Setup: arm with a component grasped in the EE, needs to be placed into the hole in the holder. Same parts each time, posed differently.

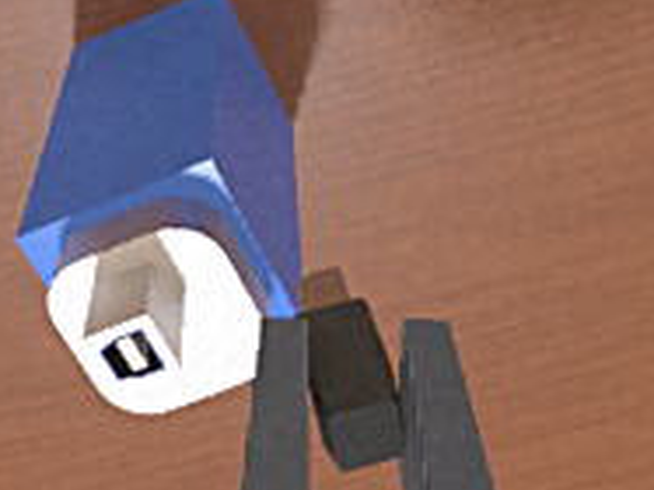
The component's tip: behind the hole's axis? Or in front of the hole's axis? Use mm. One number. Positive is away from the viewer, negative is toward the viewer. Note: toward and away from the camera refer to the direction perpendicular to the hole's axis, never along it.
-15.4

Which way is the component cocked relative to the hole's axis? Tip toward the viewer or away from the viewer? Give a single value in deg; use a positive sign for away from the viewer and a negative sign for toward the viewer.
7
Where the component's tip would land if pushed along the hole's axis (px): (320, 283)
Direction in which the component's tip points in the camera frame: [-0.15, -0.30, 0.94]

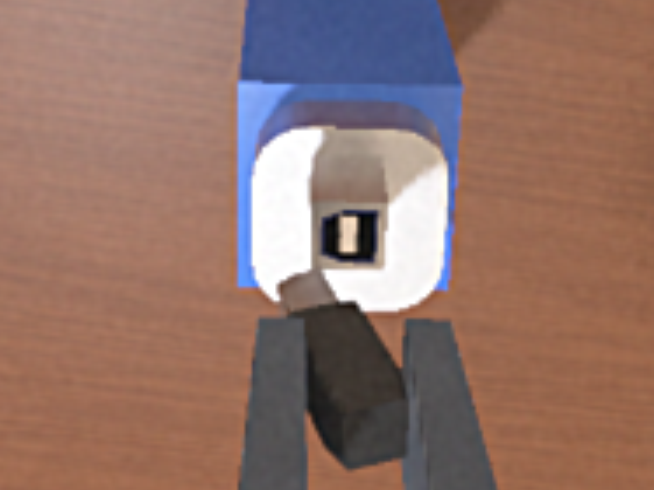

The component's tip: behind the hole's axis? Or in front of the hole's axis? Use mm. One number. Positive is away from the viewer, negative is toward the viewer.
7.6

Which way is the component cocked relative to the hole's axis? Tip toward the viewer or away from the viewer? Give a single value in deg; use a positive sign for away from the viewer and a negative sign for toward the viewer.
2
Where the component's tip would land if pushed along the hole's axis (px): (298, 279)
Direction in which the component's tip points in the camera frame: [-0.29, -0.30, 0.91]

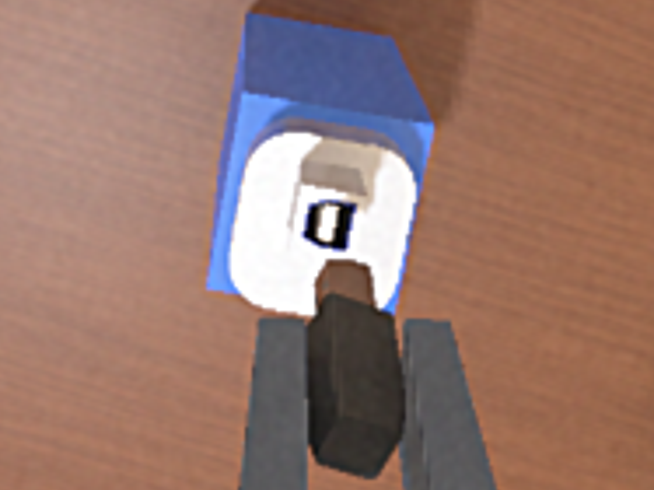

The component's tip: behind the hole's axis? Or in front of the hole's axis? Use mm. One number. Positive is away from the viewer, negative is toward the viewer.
-2.4

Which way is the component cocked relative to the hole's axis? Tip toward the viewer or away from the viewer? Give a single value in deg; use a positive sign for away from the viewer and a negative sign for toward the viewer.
-14
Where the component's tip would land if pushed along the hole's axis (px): (329, 211)
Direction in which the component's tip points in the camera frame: [-0.03, -0.42, 0.91]

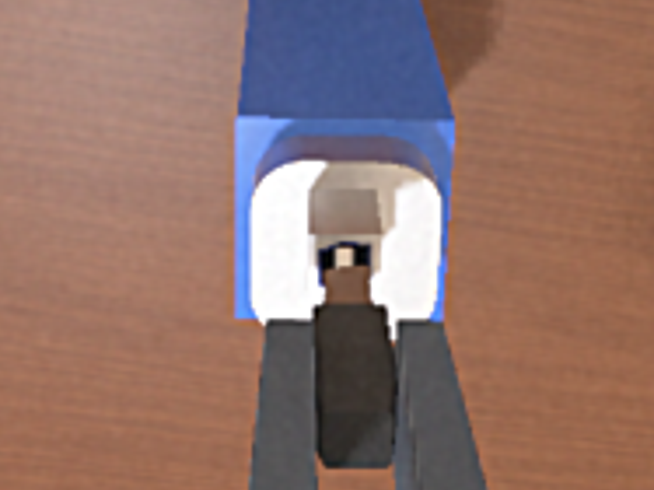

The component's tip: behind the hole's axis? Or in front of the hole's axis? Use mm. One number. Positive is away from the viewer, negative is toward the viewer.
0.0

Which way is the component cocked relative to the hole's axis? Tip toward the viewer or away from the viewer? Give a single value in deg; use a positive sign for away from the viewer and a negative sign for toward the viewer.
0
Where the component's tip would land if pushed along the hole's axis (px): (344, 268)
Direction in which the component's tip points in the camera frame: [0.00, -0.33, 0.94]

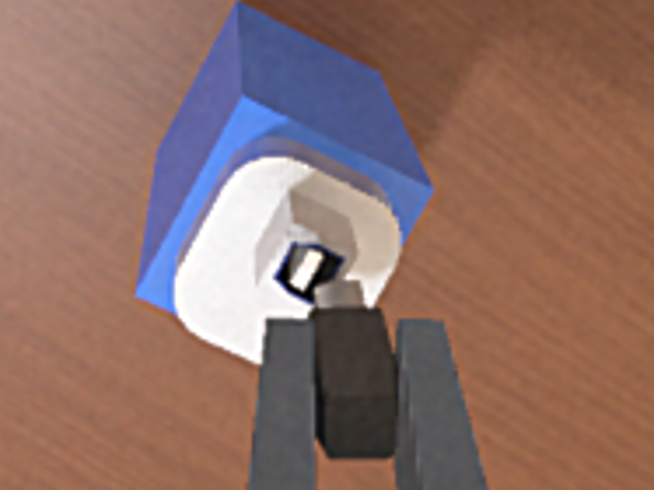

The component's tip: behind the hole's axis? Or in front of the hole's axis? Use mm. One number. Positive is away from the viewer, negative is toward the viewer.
5.8

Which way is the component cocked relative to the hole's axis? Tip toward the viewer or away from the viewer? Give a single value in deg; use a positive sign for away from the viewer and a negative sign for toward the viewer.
0
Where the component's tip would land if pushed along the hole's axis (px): (336, 300)
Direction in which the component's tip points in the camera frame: [-0.05, -0.20, 0.98]

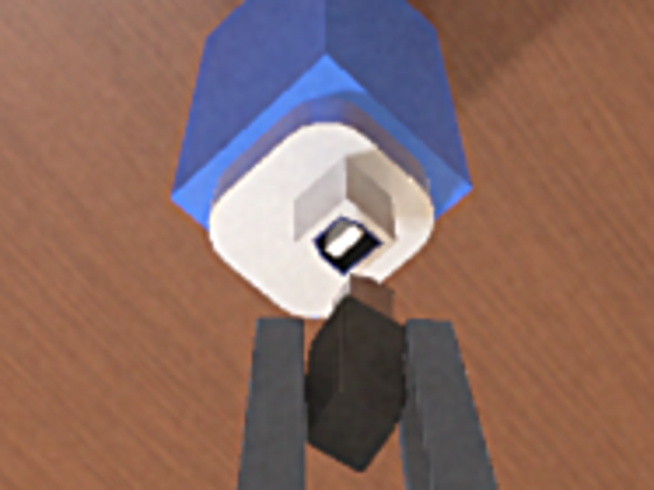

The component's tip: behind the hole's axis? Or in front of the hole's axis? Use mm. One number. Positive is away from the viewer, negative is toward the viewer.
1.8

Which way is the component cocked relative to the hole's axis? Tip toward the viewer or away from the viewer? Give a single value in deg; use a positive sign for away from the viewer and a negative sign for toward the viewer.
6
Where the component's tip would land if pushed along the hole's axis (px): (359, 252)
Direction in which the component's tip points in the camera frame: [0.10, -0.25, 0.96]

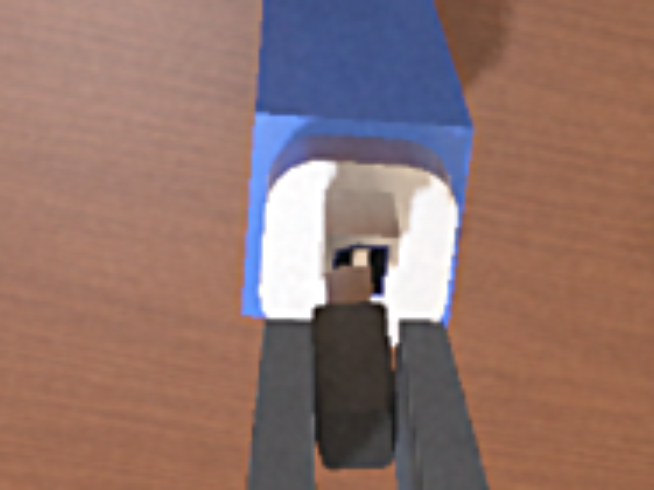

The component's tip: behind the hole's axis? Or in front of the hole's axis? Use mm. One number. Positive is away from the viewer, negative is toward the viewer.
0.2

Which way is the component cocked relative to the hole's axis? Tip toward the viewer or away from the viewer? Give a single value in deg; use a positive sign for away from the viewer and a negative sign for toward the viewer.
0
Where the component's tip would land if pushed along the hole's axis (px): (346, 272)
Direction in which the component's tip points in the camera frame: [0.01, -0.33, 0.94]
